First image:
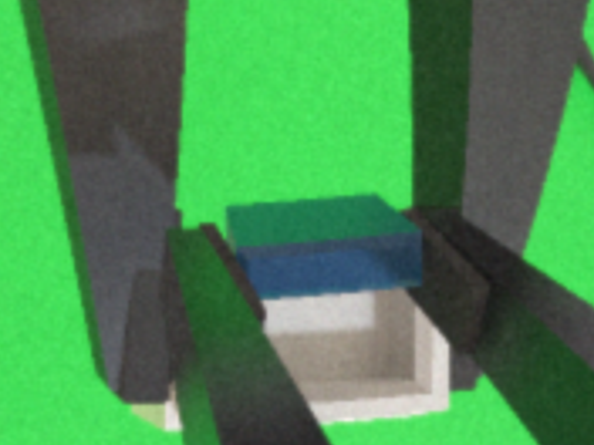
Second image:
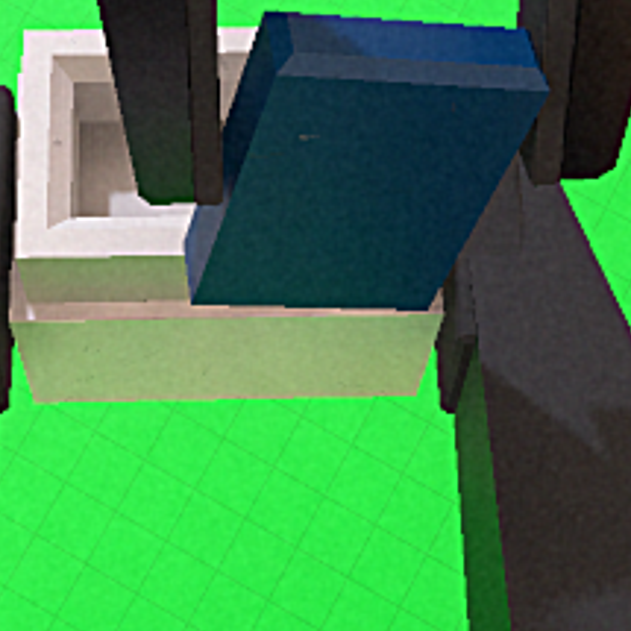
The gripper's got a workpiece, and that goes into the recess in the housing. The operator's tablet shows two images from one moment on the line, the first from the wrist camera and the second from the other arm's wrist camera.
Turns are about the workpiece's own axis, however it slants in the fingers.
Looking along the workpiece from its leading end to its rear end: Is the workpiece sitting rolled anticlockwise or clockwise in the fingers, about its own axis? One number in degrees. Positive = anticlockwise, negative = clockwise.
-3
